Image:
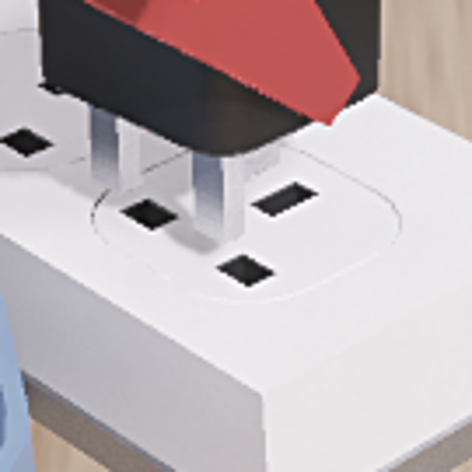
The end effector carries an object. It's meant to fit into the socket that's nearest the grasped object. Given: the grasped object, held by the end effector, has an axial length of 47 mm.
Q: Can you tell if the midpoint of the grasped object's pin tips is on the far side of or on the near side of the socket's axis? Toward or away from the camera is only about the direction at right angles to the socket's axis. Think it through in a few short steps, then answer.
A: Tip at (215, 187), socket at (246, 217)
Gap along the axis ≈ 4.6 mm
Pushed straight in, it lands at (216, 213)
Its miss has a component of 6.1 px to the far side
Scale that way ≈ 3.49 px/mm
Offset = 6.1 / 3.49 = 1.7 mm
Final answer: Far side

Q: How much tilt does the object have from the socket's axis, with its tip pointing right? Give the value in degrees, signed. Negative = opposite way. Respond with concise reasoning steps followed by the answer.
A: Tip at (215, 187)
10 mm back along its center line: (213, 128)
If it were straight, that would be at (211, 129)
The difference has a component of 2.1 px right
At about 6.85 px/mm, that's 2.1 / 6.85 = 0.3 mm
Its top leans asin(0.3 / 10) = 2° that way, so its tip points left
Final answer: -2

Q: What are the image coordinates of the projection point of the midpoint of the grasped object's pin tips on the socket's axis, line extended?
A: (244, 191)

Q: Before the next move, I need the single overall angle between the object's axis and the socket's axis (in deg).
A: 3 degrees
